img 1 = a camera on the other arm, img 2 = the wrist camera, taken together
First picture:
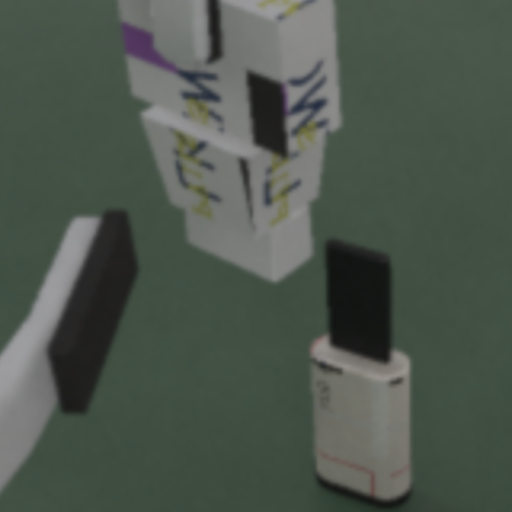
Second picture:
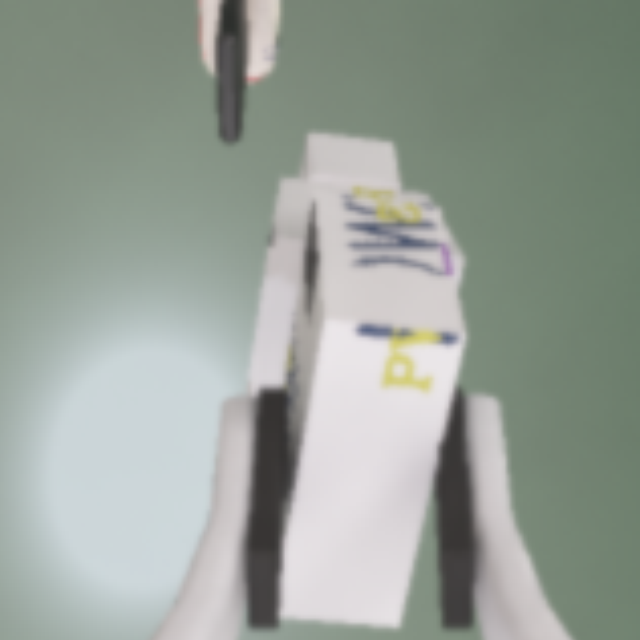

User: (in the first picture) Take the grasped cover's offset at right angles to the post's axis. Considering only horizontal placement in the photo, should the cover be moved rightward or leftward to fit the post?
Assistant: It should be moved rightward.
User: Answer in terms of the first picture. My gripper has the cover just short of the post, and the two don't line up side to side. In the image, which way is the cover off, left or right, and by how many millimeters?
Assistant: Left, 17.0 mm
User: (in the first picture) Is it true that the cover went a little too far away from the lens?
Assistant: No
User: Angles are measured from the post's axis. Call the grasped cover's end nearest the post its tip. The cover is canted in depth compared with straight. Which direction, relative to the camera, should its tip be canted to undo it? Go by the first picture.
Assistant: Toward the camera
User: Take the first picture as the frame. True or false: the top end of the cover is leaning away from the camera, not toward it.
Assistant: False
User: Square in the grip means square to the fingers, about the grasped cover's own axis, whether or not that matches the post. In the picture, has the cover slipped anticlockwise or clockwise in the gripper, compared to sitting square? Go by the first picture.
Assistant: clockwise
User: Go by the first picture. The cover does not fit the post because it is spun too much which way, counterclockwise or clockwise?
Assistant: clockwise
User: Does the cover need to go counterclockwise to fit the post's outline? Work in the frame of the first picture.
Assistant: Yes
